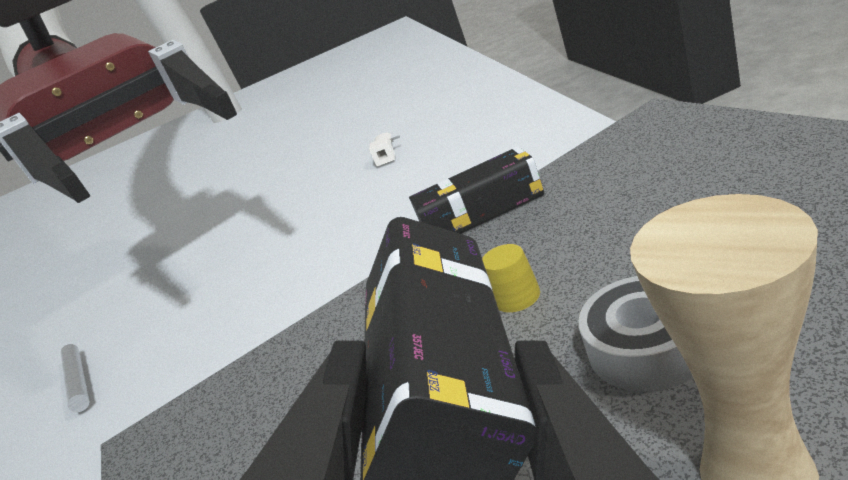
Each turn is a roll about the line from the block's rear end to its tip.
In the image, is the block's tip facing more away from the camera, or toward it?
away
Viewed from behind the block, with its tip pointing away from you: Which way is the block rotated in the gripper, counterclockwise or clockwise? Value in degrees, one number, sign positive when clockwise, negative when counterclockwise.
20
